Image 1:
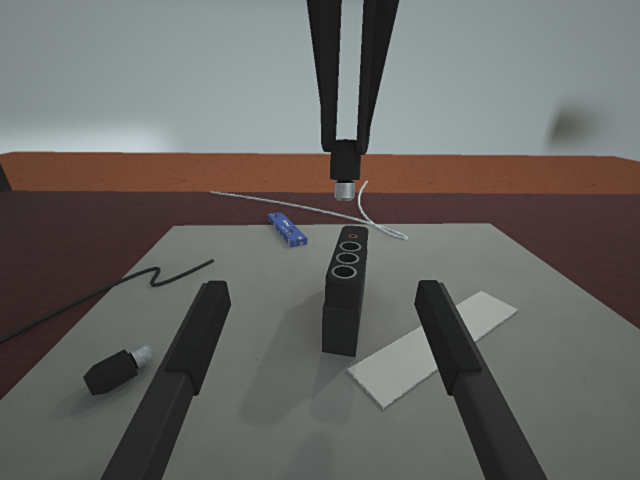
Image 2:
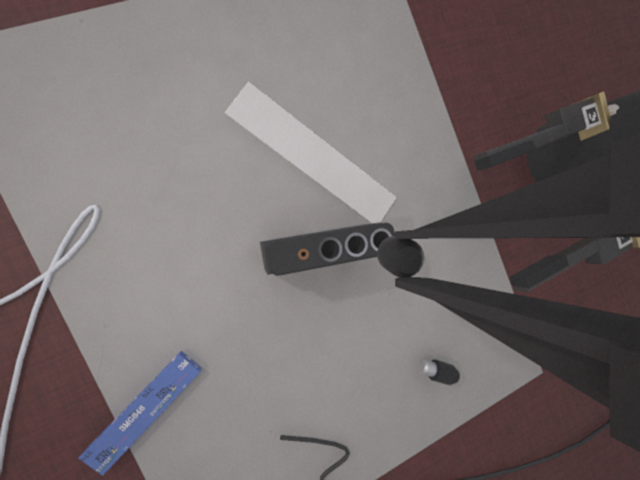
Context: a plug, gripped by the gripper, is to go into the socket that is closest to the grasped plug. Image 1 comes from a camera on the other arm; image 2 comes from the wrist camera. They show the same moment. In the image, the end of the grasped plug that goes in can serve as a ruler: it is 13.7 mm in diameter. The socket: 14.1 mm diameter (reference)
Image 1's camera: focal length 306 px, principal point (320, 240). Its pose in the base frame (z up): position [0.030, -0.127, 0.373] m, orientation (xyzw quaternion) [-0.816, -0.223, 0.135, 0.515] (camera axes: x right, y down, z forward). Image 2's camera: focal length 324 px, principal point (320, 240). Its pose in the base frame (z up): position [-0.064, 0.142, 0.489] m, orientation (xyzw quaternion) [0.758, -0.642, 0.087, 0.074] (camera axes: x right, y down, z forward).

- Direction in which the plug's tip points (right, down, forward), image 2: [-0.03, -0.07, 1.00]

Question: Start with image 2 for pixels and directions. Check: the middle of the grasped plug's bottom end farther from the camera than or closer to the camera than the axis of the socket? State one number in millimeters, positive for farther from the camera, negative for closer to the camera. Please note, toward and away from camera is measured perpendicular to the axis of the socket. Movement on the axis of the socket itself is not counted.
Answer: +4.5

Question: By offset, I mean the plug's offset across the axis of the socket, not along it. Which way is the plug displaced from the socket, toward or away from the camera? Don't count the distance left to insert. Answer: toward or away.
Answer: away
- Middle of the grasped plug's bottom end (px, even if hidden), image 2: (389, 251)
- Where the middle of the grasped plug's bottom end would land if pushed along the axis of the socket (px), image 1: (341, 259)
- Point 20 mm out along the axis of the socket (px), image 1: (348, 234)

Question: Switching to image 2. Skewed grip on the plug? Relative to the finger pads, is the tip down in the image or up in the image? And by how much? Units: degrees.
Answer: Up, 4 degrees
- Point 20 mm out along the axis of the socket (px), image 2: (366, 245)

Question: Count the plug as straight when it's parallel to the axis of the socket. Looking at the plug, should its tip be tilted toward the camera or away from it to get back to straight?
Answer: toward
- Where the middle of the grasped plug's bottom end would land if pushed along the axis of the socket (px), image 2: (361, 249)
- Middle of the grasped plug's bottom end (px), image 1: (344, 200)
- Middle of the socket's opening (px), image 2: (356, 244)
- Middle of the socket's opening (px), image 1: (347, 258)
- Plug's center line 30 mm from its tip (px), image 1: (345, 155)

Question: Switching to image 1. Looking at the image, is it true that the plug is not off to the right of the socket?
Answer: Yes

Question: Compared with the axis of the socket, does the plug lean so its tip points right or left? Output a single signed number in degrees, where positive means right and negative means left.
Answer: +1
